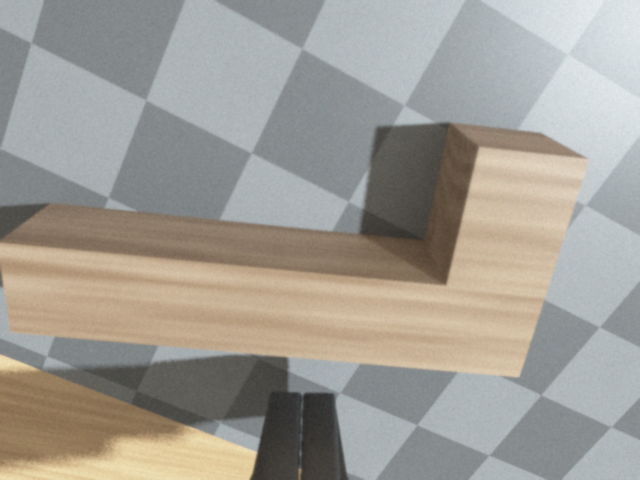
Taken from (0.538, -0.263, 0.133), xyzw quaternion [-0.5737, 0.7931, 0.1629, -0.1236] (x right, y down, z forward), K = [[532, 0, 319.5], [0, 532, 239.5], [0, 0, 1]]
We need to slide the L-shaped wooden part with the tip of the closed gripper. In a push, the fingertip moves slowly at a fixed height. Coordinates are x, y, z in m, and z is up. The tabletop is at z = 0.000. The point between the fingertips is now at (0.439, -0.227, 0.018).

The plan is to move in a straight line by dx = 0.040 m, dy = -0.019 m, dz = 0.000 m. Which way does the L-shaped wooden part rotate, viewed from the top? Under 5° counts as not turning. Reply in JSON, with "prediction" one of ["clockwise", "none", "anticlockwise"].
{"prediction": "none"}
